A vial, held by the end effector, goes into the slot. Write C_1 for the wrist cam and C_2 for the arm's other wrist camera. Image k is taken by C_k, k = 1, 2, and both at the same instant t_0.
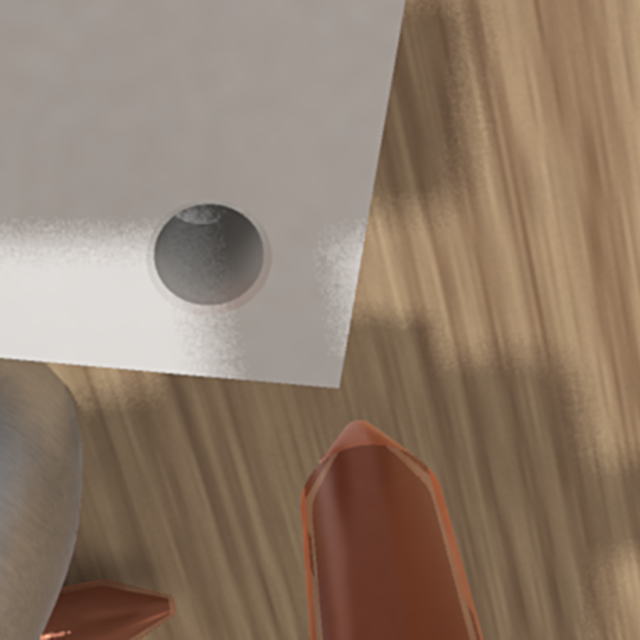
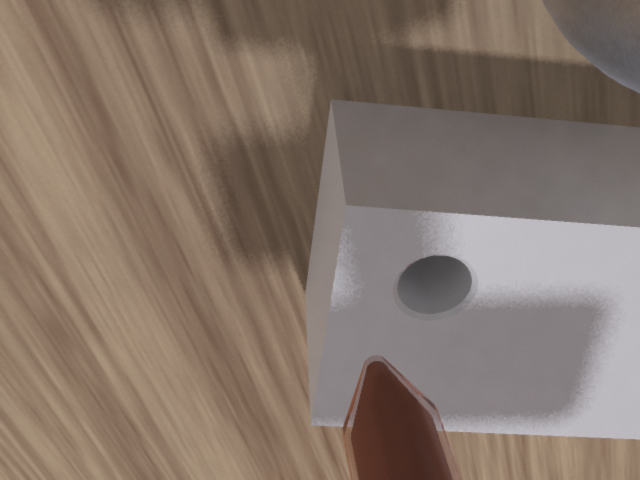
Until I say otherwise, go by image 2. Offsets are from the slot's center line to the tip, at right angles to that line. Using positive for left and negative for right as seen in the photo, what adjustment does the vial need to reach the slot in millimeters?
-10.7 mm

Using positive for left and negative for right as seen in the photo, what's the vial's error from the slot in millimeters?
+10.7 mm

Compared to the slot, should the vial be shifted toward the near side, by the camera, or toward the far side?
Toward the far side, 9.9 mm.

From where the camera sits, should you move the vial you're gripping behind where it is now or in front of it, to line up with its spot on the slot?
Behind

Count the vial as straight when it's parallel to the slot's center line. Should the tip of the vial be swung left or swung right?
It should be swung right.
